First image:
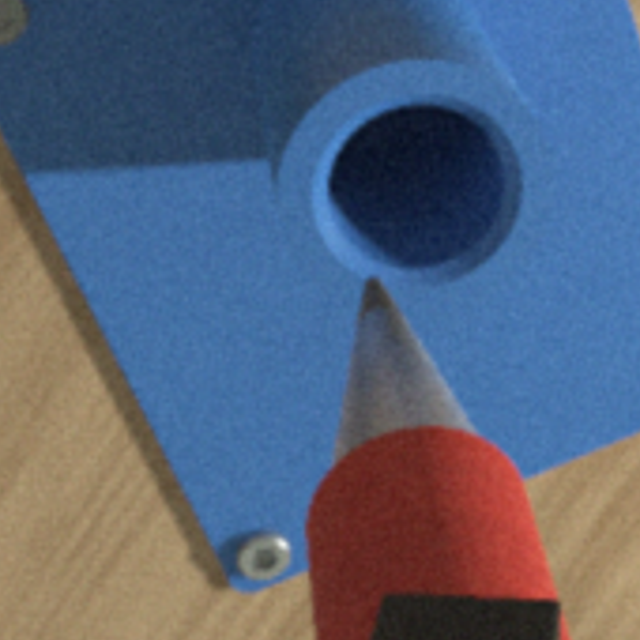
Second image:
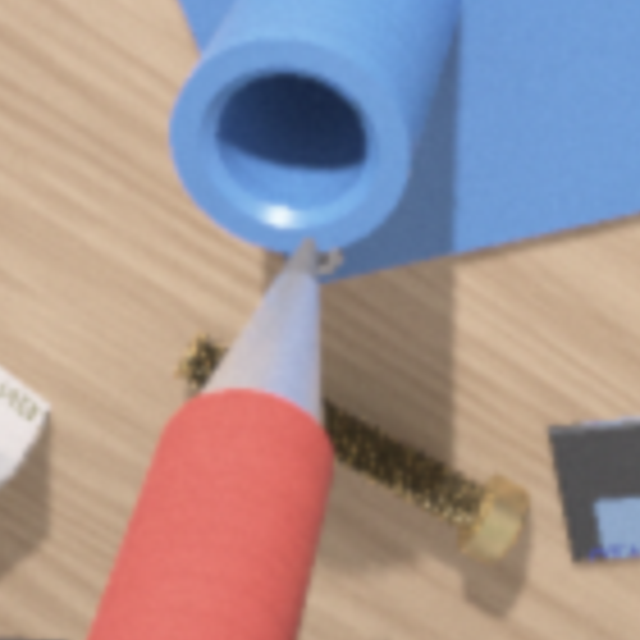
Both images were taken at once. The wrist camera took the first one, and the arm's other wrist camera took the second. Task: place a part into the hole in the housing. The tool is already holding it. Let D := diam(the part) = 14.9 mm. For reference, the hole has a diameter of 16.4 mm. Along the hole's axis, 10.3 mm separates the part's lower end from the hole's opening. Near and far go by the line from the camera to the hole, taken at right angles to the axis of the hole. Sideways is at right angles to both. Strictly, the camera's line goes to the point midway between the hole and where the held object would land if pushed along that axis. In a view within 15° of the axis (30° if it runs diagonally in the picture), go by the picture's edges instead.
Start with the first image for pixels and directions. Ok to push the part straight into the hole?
Not yet. Tilt the part's rear end 2° toward the viewer, pivoting on its leading end. Move the part 6.3 mm to the right and 2.5 mm toward the viewer. Then push it straight in.
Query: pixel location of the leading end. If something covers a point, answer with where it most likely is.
[373, 284]
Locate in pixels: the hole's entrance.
[419, 193]
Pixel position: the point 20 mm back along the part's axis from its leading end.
[395, 403]
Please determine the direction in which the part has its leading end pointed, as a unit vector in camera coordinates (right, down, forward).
[-0.25, -0.39, 0.89]
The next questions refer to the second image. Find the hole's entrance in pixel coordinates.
[289, 148]
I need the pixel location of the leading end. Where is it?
[309, 243]
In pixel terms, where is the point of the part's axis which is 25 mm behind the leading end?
[267, 387]
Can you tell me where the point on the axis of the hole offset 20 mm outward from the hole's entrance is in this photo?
[246, 241]
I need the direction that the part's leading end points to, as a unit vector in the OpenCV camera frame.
[-0.02, -0.47, 0.88]
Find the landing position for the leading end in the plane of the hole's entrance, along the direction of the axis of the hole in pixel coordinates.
[327, 196]
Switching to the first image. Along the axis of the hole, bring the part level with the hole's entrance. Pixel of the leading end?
[360, 238]
